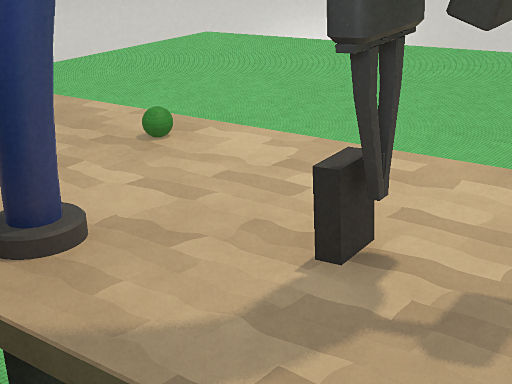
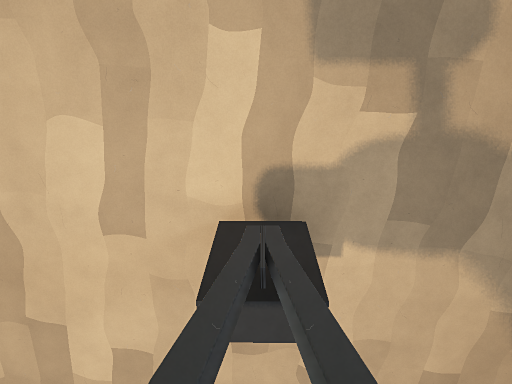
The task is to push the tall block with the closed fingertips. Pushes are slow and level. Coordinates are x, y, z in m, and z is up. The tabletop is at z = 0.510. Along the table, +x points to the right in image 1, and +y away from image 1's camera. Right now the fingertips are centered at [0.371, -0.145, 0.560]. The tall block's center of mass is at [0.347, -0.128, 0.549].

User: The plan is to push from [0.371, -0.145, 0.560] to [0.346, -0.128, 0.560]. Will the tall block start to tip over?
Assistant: Yes.
